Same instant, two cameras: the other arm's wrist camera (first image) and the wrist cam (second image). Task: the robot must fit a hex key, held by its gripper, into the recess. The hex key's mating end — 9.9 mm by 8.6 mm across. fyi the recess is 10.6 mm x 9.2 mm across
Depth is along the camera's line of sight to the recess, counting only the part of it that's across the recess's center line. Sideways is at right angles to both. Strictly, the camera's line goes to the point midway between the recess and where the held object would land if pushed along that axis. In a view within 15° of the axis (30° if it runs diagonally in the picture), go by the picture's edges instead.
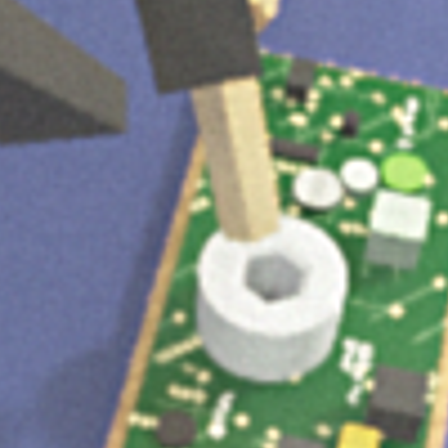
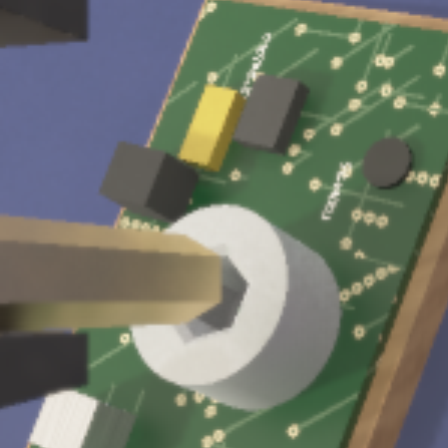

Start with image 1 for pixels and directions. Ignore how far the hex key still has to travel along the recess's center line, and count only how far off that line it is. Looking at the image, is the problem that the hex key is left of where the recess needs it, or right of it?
It's left of it.
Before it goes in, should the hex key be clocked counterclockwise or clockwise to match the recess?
clockwise
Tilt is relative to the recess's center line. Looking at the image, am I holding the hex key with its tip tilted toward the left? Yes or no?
No
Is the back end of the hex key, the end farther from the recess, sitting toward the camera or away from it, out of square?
Away from it
